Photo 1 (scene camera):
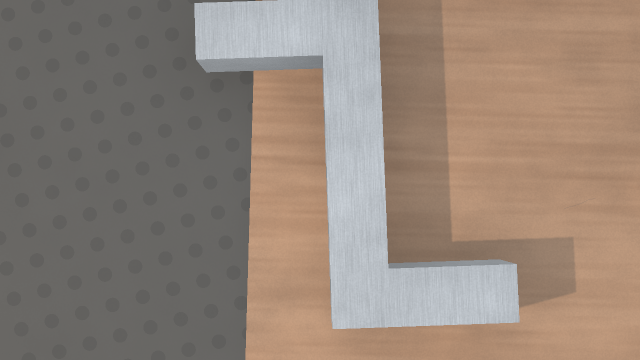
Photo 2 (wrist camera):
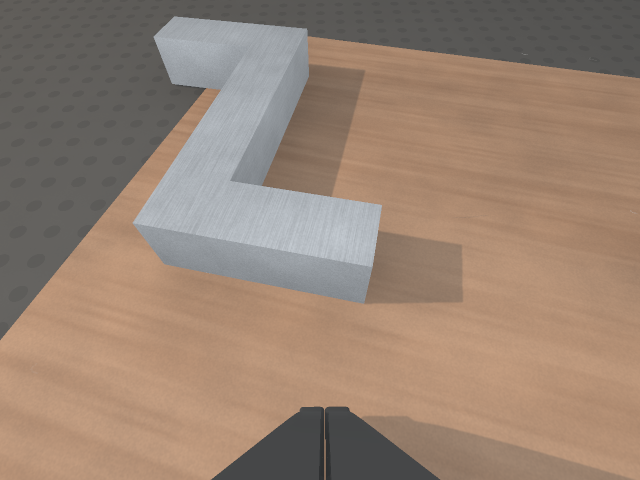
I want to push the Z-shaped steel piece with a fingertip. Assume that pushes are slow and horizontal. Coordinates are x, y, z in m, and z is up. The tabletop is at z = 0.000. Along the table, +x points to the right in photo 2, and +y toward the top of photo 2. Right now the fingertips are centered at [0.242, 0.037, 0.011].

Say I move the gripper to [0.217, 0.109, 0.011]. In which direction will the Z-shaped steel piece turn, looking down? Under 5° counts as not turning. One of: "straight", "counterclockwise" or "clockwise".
straight

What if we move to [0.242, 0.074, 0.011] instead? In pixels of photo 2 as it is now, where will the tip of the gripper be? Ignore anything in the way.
[323, 297]

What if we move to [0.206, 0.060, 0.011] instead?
[205, 340]

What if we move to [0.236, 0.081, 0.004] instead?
[305, 287]
